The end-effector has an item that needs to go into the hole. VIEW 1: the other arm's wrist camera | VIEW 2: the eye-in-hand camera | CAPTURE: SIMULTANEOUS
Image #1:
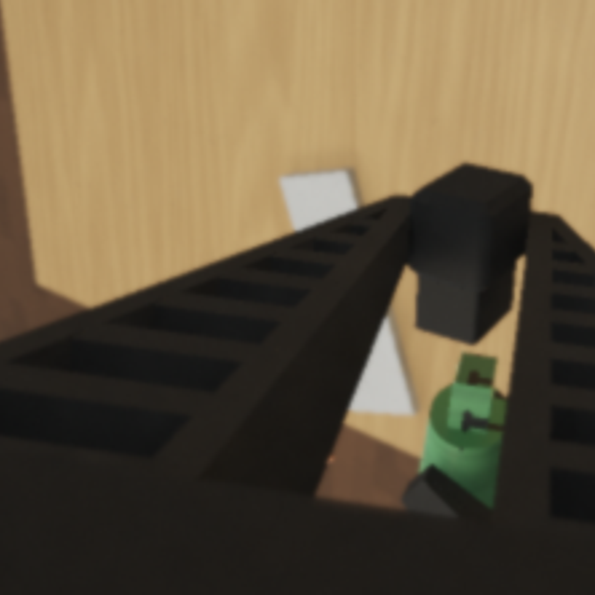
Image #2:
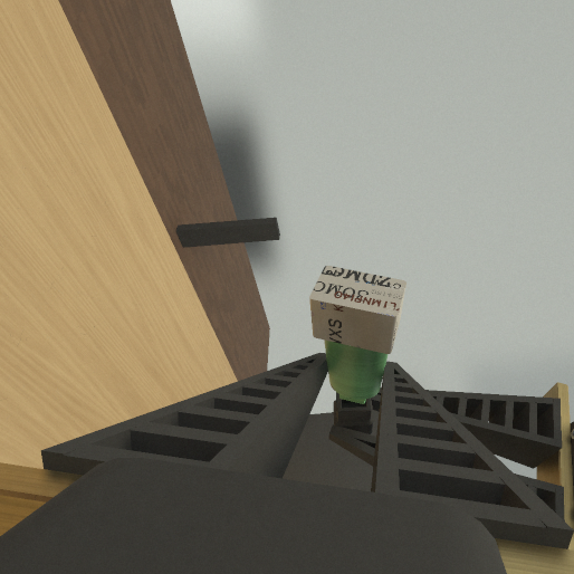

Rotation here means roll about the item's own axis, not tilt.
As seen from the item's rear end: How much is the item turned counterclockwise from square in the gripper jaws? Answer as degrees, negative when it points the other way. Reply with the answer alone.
-7

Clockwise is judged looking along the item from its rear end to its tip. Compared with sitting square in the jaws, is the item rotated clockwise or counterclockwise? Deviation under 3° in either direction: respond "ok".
clockwise
